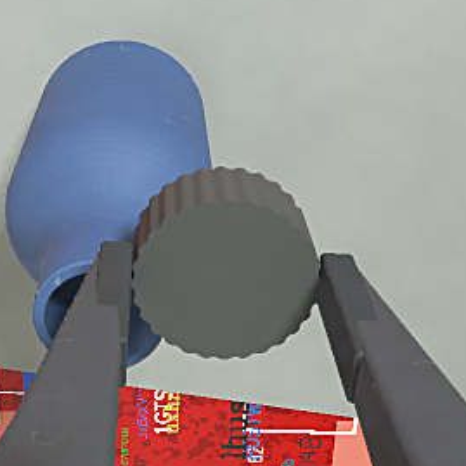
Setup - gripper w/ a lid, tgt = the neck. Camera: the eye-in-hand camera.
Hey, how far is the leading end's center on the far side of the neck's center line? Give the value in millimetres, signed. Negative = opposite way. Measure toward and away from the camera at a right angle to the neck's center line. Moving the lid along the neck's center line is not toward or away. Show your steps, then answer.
Leading end at (220, 245), neck at (98, 319)
Gap along the axis ≈ 0.2 mm
Pushed straight on, it lands at (220, 244)
Its miss has a component of 76.2 px to the near side
Scale that way ≈ 3.87 px/mm
Offset = 76.2 / 3.87 = 19.7 mm
Final answer: -19.7

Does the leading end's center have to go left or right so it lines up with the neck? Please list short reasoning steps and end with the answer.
Leading end at (220, 245), neck at (98, 319)
Gap along the axis ≈ 0.2 mm
Pushed straight on, it lands at (220, 244)
Its miss has a component of 121.1 px right
Scale that way ≈ 4.57 px/mm
Offset = 121.1 / 4.57 = 26.5 mm
Final answer: left
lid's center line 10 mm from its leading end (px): (223, 270)
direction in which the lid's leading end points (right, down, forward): [0.07, -0.40, 0.91]
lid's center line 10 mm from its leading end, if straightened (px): (223, 270)
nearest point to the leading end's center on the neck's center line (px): (98, 319)
